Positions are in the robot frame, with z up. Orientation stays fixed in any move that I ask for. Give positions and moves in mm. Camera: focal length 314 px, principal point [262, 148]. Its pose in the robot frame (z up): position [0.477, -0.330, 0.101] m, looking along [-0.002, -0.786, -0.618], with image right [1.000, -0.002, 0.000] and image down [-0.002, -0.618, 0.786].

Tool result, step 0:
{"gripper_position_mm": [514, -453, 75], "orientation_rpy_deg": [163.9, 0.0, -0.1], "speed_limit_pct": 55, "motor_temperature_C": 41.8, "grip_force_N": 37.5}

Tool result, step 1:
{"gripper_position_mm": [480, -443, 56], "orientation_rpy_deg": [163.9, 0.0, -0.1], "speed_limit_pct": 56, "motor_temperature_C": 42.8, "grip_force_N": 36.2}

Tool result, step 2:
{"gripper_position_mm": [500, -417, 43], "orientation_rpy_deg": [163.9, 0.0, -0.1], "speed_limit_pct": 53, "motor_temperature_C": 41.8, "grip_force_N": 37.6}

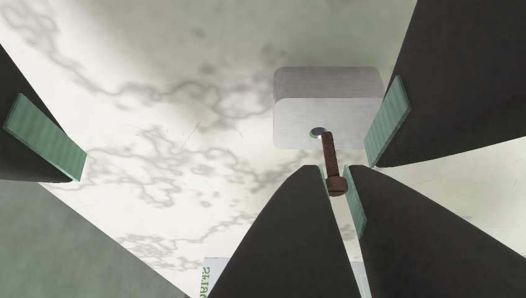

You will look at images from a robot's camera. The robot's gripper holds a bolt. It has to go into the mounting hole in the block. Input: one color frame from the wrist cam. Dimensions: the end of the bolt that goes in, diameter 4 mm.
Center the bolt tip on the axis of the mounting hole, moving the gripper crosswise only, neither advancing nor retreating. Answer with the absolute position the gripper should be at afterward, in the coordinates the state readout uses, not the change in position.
[500, -428, 43]
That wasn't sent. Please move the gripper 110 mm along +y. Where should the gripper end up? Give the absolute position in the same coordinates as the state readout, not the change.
[500, -307, 43]
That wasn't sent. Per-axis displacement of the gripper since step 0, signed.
[-14, 36, -32]
